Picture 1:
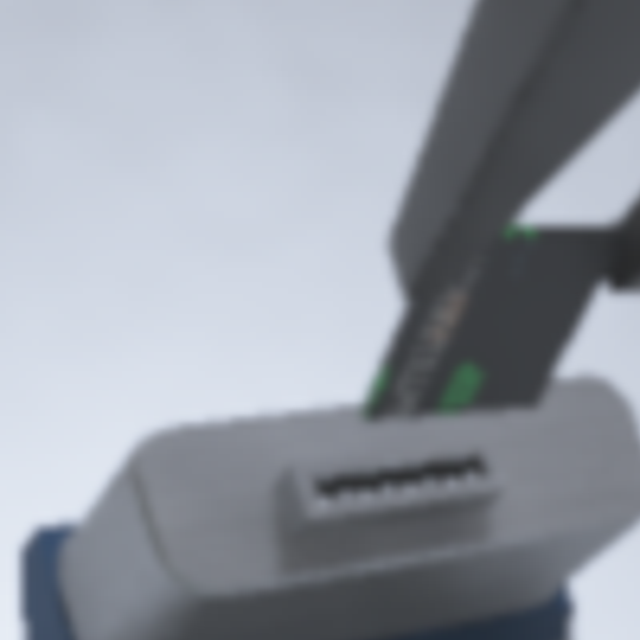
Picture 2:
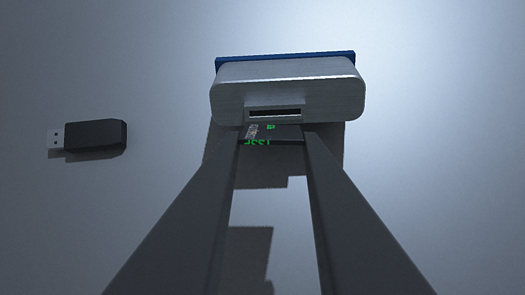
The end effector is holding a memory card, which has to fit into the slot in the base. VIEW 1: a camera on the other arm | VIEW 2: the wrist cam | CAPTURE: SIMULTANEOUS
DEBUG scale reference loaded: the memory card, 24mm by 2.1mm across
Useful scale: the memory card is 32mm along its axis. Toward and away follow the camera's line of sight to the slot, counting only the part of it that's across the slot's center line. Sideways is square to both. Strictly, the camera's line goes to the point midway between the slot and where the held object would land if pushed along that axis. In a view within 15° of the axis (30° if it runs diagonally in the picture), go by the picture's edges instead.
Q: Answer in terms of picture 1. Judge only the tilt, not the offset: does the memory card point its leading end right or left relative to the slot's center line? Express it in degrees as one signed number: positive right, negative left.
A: 13
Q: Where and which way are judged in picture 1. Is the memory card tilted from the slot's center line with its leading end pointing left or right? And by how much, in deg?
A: Right, 13 degrees
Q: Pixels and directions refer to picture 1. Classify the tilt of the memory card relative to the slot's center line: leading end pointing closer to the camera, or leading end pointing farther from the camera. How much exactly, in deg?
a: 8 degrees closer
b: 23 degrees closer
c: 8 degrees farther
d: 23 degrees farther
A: a
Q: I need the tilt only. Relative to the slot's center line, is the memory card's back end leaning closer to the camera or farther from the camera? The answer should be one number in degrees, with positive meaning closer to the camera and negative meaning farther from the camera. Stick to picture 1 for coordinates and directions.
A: -8
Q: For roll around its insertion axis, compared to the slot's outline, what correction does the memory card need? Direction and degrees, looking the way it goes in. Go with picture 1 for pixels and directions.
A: Counterclockwise 3°
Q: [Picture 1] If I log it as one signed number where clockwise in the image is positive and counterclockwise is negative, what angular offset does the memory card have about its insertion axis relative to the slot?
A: 3°
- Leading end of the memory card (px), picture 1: x=449, y=409
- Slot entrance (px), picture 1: x=403, y=476
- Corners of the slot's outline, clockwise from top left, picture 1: x=312, y=477, x=481, y=453, x=488, y=474, x=320, y=500
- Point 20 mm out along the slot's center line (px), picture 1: x=465, y=411
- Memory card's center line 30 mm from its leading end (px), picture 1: x=531, y=241
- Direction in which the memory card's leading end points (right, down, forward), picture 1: [-0.42, 0.60, 0.68]
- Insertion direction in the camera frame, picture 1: [-0.53, 0.37, 0.76]
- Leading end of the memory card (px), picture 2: x=272, y=127
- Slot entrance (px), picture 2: x=275, y=112
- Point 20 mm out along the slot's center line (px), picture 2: x=275, y=130
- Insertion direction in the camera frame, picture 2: [0.02, -0.47, 0.88]
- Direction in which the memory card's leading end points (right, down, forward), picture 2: [0.04, -0.22, 0.97]
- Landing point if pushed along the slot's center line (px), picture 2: x=272, y=111
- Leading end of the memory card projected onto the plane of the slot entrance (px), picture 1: x=392, y=470
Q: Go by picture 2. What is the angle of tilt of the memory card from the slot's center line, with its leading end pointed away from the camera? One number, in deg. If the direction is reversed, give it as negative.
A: 15
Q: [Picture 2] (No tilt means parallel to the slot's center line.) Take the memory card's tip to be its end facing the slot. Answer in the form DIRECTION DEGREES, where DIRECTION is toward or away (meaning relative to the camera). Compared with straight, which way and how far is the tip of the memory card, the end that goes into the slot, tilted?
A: away 15
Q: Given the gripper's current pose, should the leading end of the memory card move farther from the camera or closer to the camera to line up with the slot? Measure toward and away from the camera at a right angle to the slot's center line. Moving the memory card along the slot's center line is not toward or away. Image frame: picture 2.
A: Farther
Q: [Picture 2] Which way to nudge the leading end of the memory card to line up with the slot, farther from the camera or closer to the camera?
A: Farther
